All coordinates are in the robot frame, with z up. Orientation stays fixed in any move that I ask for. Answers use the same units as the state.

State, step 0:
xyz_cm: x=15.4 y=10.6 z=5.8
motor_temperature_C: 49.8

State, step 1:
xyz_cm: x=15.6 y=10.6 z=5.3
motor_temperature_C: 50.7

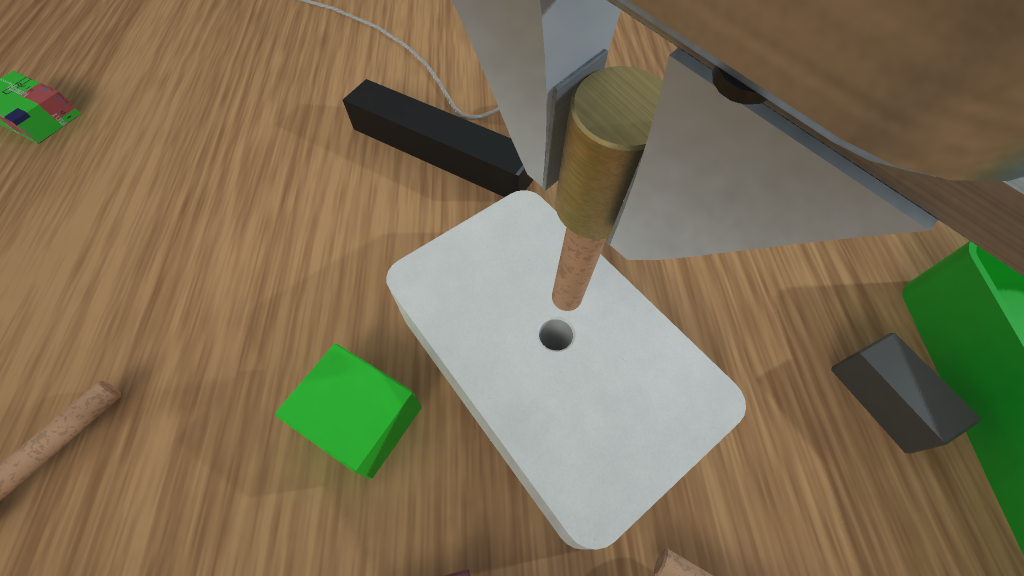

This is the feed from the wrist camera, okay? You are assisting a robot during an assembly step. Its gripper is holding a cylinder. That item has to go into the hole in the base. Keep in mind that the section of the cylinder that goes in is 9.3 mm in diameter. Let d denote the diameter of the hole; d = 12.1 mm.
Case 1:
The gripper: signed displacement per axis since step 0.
x=0.2 y=0.0 z=-0.5
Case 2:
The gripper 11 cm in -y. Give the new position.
x=15.6 y=-0.4 z=5.3
